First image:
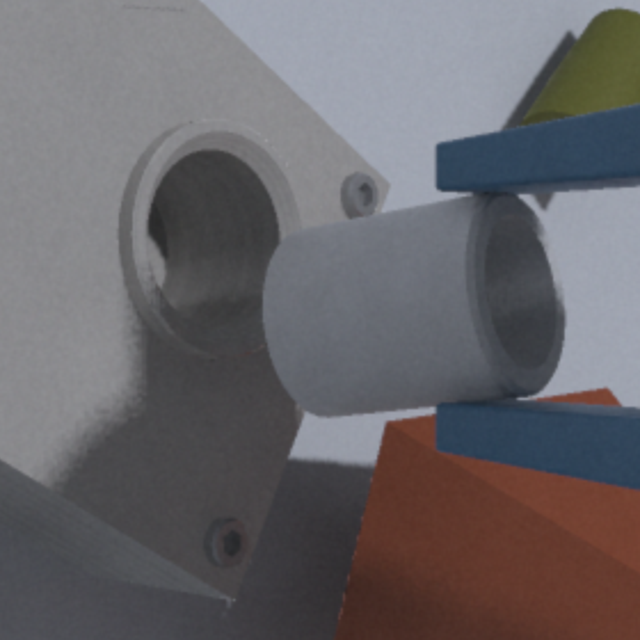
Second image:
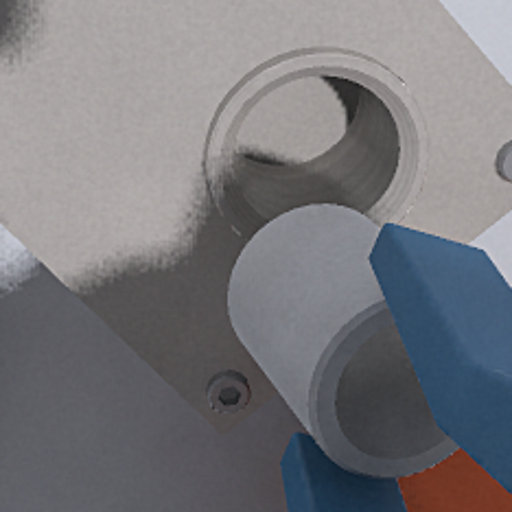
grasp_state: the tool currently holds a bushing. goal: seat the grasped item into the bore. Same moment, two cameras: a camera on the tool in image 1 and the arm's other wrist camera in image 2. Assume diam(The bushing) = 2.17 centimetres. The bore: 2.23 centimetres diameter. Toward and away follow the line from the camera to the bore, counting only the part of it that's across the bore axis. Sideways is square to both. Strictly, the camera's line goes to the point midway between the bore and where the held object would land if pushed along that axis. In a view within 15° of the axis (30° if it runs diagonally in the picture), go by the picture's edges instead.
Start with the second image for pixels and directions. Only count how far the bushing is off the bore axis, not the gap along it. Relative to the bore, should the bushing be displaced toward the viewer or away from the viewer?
Toward the viewer
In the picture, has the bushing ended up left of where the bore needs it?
Yes
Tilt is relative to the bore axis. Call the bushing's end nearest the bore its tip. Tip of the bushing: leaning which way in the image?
Left
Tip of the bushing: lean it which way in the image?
Right
